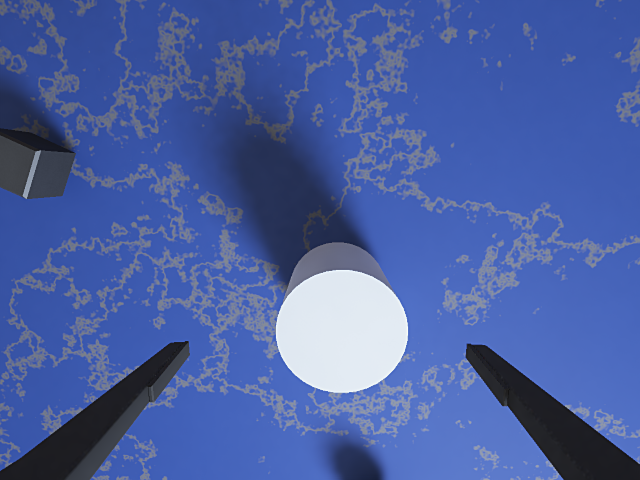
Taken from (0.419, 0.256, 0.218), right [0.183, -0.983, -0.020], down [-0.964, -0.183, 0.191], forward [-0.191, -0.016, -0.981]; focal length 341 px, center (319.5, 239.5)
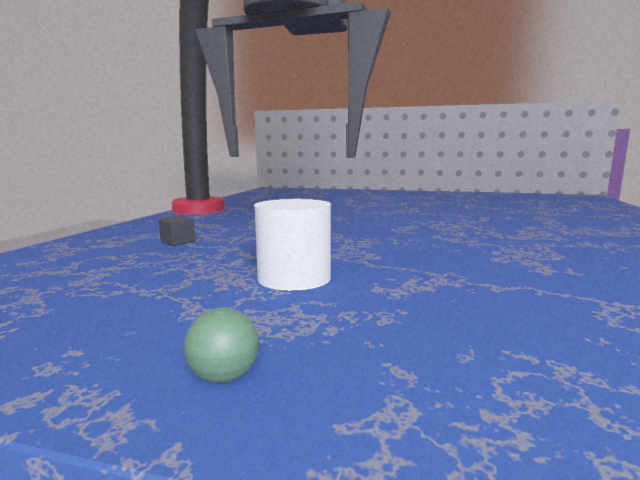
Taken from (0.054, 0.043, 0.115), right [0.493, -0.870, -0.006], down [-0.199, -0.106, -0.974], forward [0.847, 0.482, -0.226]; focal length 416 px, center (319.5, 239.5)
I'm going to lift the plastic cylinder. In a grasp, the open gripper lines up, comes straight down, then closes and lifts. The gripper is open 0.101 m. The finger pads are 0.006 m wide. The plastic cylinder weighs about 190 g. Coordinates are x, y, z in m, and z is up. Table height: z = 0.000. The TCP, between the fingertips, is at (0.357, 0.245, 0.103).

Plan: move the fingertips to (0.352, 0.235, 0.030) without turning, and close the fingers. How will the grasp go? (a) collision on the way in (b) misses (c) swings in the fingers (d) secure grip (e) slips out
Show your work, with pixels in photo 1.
Open fingertips: (255, 294) and (429, 295)
Their height above the table: 0.030 m
Way in: clear.
The fingers overlap it by 0.035 m from their tips.
Width at the pads: 0.062 m
Once gripped, the pads press on it about 10° from head-on.
Weight: about 190 g
Center of mass: (339, 307), 0.007 m horizontally from the middle of where it's gripped
The pads can hold that.
Answer: d
